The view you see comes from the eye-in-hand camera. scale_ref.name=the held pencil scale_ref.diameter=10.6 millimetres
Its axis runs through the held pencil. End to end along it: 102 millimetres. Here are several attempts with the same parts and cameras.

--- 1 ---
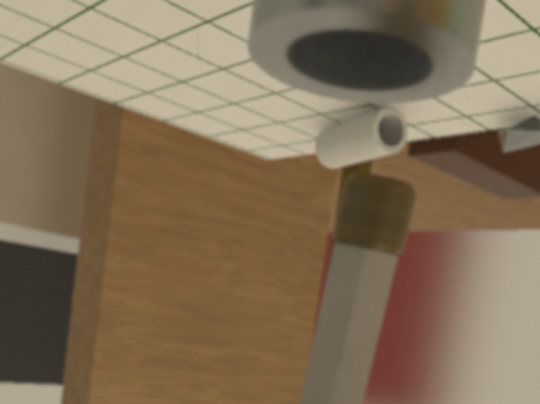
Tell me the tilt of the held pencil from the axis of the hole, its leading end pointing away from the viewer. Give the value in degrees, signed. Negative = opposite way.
-5.6
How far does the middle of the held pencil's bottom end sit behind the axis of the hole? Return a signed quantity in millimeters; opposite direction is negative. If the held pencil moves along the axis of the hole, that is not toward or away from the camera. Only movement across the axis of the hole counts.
20.7
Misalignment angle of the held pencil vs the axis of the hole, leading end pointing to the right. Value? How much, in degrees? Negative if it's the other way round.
4.5
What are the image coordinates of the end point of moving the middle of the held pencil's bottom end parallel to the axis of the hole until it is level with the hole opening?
[390, 125]
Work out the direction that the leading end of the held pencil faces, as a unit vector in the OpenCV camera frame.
[0.20, -0.96, -0.18]
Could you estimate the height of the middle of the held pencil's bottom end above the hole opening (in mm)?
7.8

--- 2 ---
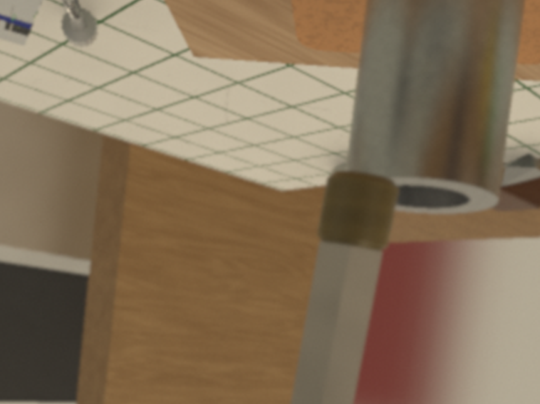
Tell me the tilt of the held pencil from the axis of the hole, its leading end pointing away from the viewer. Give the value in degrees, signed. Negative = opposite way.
-5.9
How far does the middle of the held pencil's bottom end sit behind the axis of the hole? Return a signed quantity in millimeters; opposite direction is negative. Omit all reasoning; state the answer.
-16.3
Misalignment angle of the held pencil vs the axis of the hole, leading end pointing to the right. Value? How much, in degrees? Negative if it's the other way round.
3.9
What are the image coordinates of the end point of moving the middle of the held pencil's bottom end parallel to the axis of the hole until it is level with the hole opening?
[365, 167]
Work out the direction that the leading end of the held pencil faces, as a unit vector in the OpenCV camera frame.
[0.16, -0.97, -0.17]
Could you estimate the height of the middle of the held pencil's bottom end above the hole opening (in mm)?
1.4

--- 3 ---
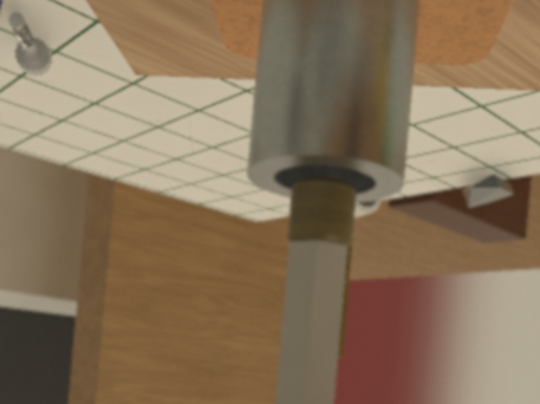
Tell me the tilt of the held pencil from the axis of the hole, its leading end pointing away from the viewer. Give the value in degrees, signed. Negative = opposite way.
0.0
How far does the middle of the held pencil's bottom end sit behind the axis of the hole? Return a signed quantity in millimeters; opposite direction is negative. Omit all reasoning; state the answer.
0.0
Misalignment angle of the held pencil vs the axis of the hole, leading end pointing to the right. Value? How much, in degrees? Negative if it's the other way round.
0.0
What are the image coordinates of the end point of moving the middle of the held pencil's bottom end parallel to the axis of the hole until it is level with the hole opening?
[324, 181]
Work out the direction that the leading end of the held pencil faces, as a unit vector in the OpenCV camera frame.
[0.09, -1.00, 0.00]
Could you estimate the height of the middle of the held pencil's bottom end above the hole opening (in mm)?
0.5

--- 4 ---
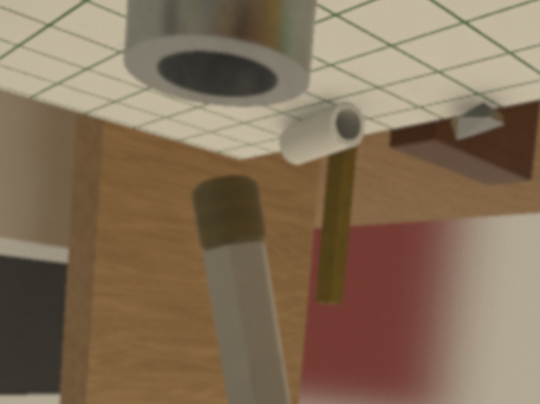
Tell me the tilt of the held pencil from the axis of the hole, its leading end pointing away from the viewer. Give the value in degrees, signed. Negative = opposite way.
1.4
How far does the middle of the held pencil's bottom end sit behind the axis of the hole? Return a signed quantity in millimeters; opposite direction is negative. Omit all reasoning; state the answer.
10.5
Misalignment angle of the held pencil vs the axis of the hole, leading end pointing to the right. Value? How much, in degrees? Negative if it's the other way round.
-14.1
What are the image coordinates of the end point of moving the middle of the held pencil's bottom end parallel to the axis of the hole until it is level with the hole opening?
[229, 102]
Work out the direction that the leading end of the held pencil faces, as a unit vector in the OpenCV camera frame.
[-0.16, -0.98, -0.08]
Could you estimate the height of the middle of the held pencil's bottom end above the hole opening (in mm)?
12.2

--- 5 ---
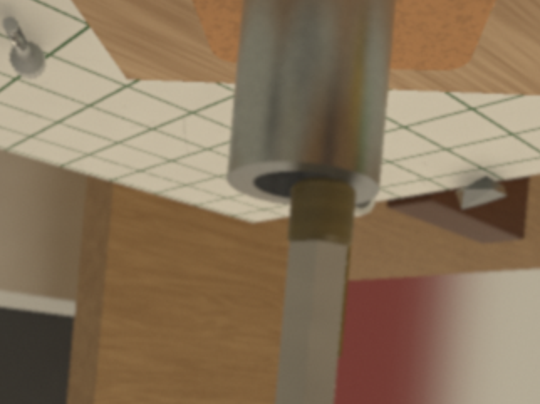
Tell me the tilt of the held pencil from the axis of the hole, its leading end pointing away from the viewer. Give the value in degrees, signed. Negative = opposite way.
0.0
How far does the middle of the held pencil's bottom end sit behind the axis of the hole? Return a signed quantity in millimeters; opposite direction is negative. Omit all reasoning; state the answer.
-2.6
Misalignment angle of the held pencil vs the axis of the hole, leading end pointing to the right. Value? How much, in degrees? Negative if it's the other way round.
0.0
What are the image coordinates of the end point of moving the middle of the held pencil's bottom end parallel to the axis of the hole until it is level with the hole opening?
[324, 183]
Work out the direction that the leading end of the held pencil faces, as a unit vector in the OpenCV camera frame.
[0.09, -1.00, 0.00]
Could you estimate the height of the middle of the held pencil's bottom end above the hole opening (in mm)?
0.2

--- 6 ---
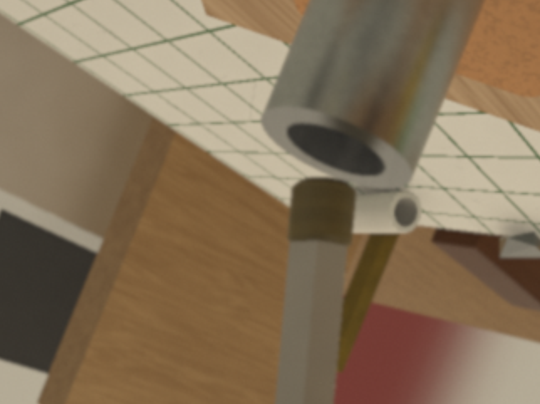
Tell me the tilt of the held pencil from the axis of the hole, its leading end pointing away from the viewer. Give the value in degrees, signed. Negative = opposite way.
1.0
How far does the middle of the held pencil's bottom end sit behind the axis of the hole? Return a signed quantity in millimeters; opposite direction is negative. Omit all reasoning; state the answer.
3.4
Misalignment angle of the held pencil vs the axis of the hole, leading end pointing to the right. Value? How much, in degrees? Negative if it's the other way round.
-17.2
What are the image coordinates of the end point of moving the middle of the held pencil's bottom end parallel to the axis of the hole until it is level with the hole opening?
[335, 158]
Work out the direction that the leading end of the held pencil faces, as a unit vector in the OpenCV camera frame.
[0.09, -1.00, 0.00]
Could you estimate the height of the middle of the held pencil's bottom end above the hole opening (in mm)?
4.6

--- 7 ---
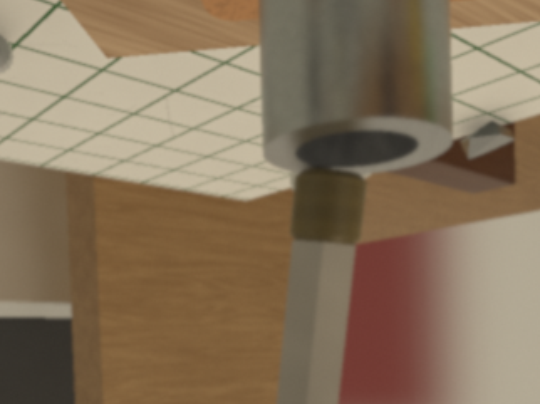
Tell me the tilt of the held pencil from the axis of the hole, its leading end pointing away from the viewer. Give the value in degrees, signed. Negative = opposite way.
-6.5
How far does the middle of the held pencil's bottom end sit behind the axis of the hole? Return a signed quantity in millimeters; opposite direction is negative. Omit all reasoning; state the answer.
6.3
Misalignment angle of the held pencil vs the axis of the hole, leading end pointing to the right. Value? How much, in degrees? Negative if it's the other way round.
7.9
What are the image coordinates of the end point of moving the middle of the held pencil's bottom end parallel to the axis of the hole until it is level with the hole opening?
[331, 164]
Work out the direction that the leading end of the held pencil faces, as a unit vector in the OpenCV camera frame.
[0.09, -0.98, -0.16]
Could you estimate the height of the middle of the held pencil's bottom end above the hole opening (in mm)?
1.2

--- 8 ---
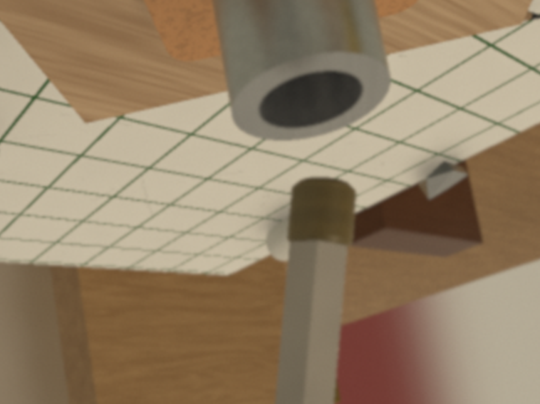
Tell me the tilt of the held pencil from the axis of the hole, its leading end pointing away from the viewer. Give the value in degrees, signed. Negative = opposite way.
-3.9
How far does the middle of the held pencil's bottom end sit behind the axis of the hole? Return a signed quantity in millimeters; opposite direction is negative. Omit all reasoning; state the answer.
4.2
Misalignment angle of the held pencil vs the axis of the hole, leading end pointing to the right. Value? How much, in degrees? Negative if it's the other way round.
15.6
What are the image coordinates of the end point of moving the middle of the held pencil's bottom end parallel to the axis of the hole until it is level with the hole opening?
[311, 114]
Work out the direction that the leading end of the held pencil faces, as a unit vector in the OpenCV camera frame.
[0.09, -1.00, 0.00]
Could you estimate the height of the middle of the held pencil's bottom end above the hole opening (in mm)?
12.2
